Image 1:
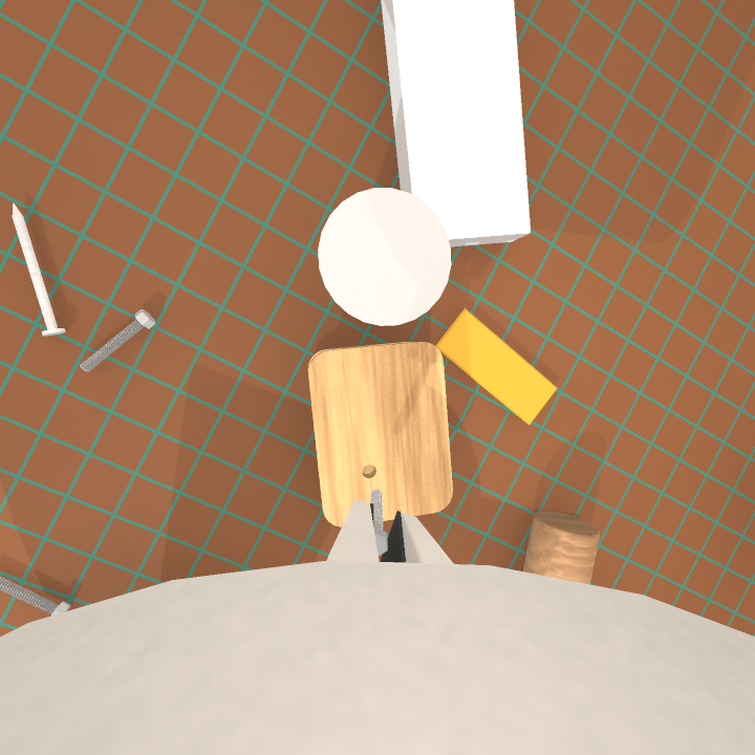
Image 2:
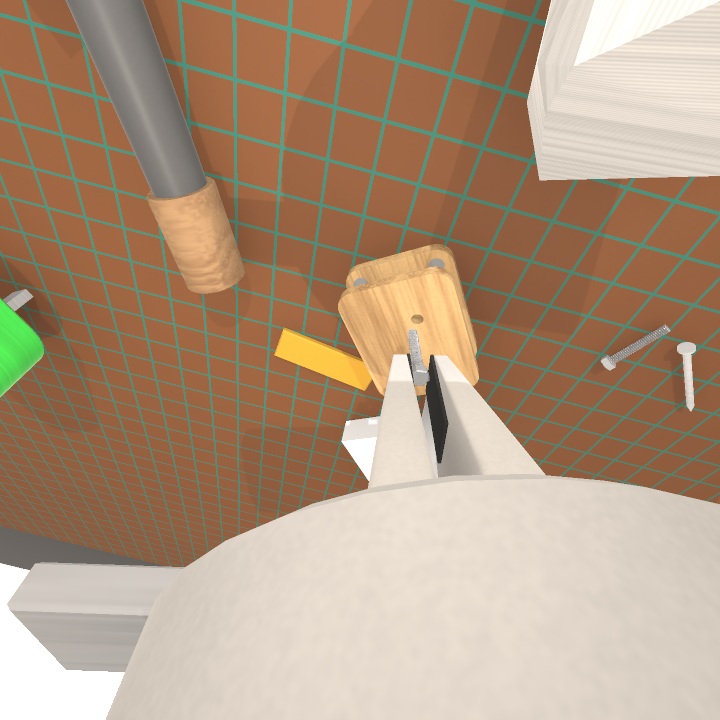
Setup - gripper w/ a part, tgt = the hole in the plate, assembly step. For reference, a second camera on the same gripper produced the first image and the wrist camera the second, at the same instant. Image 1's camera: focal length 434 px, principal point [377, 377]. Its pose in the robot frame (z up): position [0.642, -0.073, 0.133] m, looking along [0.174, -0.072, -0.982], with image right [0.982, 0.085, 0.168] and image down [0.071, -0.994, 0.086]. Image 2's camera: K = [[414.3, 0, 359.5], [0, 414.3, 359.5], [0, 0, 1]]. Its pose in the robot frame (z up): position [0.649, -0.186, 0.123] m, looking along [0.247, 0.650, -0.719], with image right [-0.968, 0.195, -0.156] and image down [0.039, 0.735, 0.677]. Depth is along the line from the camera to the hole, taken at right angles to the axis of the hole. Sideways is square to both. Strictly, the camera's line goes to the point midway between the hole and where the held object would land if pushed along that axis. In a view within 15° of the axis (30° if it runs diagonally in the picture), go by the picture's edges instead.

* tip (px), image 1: [376, 494]
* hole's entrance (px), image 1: [369, 471]
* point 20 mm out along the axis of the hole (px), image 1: [382, 497]
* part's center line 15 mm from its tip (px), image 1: [376, 526]
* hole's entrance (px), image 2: [417, 319]
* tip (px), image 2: [412, 332]
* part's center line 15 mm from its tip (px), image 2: [417, 362]
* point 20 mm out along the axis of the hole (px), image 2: [413, 362]
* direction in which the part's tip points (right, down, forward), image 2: [0.03, -0.56, 0.83]
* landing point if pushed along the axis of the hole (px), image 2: [414, 312]
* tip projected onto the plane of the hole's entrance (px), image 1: [370, 481]
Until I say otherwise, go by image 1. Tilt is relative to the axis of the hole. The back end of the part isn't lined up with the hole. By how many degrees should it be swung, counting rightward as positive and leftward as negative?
+12°
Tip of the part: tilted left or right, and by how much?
Right by 12°
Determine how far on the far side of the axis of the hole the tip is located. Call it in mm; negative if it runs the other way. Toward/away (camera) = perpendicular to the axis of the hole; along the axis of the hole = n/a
2.7
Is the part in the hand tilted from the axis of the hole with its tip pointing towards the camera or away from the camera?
towards
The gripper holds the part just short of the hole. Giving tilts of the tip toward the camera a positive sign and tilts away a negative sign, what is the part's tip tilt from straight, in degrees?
+2°
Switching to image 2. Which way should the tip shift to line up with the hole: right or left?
right
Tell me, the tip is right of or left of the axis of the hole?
left
